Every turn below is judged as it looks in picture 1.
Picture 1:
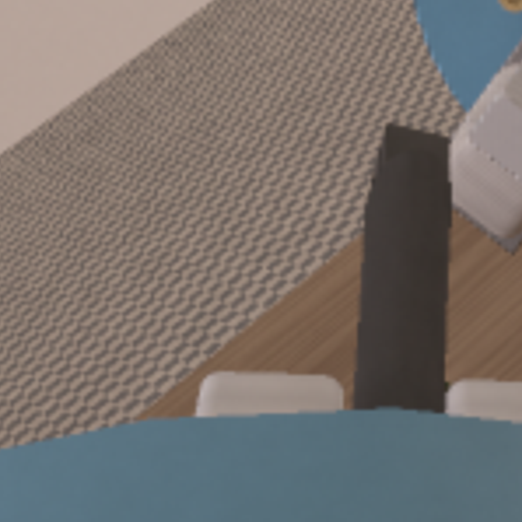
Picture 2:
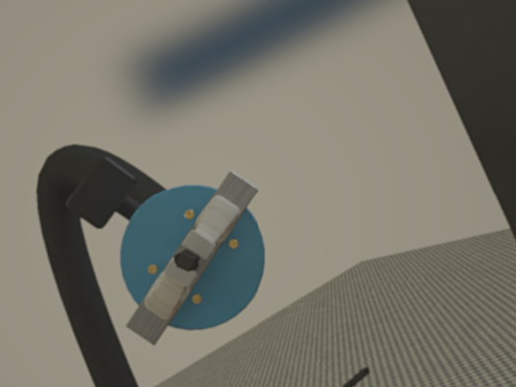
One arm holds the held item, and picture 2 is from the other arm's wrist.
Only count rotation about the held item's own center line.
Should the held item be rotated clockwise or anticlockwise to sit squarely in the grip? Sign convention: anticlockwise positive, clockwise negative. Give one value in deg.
12

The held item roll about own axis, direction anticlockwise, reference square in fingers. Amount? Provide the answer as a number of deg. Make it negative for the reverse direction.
-12
